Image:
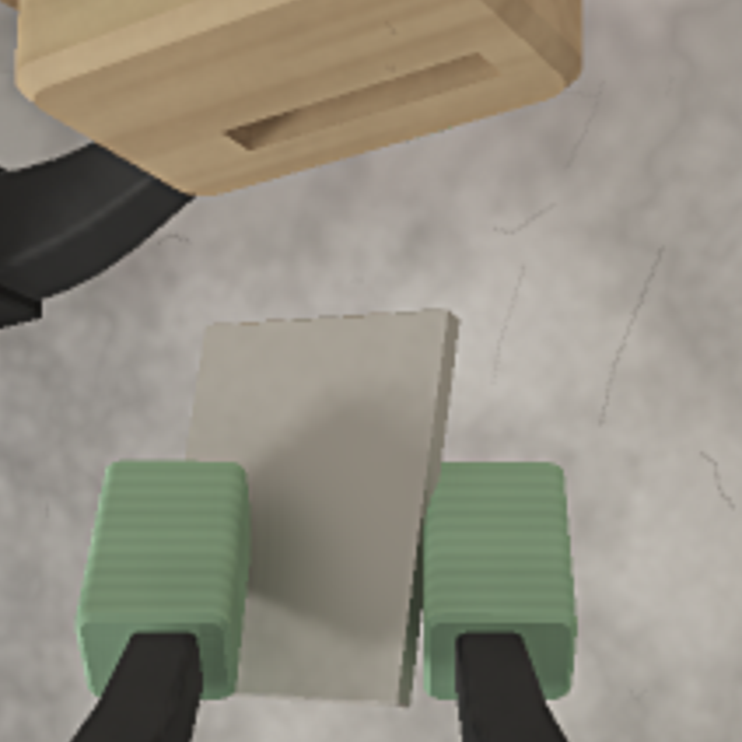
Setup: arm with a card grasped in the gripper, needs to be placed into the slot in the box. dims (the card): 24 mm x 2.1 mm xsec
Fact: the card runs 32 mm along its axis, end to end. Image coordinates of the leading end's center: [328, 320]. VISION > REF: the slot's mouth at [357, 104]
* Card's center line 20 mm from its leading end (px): [295, 553]

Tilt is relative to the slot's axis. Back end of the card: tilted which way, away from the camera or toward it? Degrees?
Away from the camera, 2°

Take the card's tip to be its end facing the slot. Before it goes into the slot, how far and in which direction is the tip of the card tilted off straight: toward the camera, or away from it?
2° toward the camera

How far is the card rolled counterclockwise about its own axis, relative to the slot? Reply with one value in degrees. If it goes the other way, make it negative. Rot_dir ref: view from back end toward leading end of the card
-3

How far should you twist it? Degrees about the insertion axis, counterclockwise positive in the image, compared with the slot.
+3

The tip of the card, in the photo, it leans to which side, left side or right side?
right

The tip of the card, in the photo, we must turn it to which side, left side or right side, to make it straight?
left
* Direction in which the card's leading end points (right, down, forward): [0.12, -0.98, 0.16]

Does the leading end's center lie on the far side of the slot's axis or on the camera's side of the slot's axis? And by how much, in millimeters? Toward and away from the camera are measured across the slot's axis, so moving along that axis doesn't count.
2 mm to the far side

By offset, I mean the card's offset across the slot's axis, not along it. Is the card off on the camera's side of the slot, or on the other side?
the other side

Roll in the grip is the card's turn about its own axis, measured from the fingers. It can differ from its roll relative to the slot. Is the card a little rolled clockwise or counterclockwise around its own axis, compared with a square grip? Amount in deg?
29° counterclockwise
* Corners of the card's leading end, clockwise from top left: [205, 324], [448, 307], [460, 317], [220, 332]
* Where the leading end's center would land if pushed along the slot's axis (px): [331, 114]
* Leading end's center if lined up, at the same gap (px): [355, 312]
